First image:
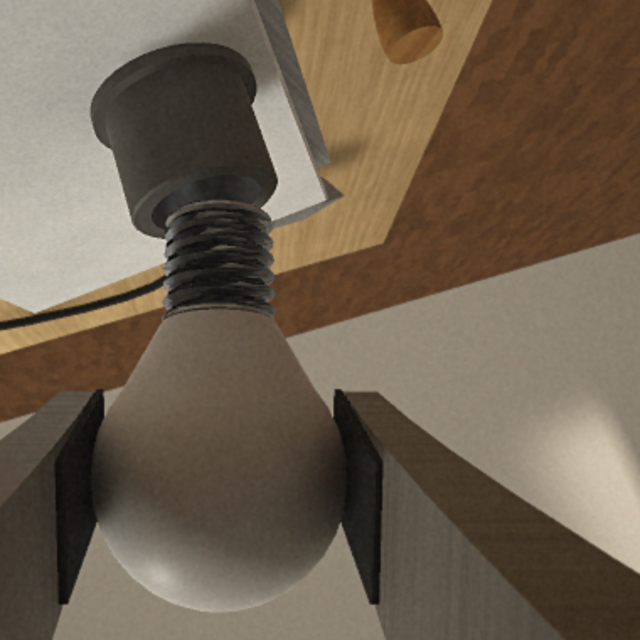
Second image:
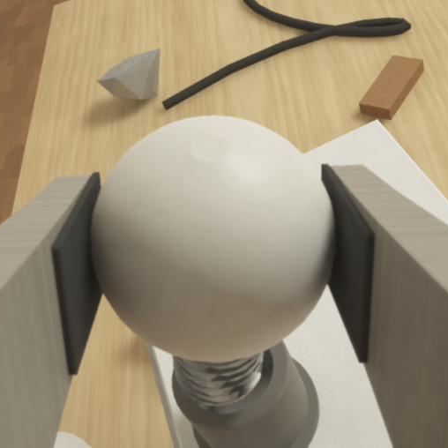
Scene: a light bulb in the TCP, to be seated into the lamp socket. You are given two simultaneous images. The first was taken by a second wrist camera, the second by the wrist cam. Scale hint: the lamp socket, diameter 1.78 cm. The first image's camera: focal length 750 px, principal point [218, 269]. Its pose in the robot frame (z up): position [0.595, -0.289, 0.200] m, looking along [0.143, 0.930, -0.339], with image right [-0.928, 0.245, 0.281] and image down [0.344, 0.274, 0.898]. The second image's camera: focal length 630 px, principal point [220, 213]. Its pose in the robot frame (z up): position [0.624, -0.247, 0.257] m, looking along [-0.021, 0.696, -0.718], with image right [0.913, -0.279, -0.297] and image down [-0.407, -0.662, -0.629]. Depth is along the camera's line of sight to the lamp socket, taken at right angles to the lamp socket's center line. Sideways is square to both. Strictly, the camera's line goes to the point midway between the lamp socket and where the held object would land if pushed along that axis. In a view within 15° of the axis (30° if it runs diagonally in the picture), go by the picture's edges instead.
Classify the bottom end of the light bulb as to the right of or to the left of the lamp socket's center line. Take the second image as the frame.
Left

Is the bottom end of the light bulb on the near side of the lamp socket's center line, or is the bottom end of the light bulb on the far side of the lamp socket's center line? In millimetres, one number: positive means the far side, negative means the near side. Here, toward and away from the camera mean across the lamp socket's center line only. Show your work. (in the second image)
The second image: leading end at [218, 366], lamp socket at [228, 369]
The first image: leading end at [218, 220], lamp socket at [206, 204]
Let g be the gap along the axis, d the offset away from the second image's camera, and s the offset to the right in the second image
s ≈ -1.4 mm
In the second image it looks 1.5 mm out along the axis: 0.52 g + 0.85 d + 0.01 s = 1.5
In the first image it looks 2.9 mm out along the axis: 0.91 g + 0.39 d + 0.15 s = 2.9
Solving: g = 3.6 mm, d = -0.4 mm
So: -0.4

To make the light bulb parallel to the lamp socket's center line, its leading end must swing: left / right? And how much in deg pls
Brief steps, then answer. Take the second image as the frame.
Leading end at [218, 366]
50 mm back along its center line: [211, 177]
If it were straight, that would be at [105, 193]
The difference has a component of 96.5 px right
At about 7.63 px/mm, that's 96.5 / 7.63 = 12.6 mm
Its rear end leans asin(12.6 / 50) = 15° that way, so its leading end points left
So: Right, 15°
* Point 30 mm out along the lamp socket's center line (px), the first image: [263, 385]
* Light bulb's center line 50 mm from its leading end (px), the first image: [218, 568]
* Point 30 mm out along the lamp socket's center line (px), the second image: [174, 284]
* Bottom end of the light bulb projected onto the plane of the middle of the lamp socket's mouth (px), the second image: [224, 374]
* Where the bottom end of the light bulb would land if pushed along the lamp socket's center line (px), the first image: [212, 200]

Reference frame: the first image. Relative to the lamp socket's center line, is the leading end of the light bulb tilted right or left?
Right

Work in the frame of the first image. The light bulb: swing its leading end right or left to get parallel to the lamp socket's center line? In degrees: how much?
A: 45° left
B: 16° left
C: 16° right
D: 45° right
B
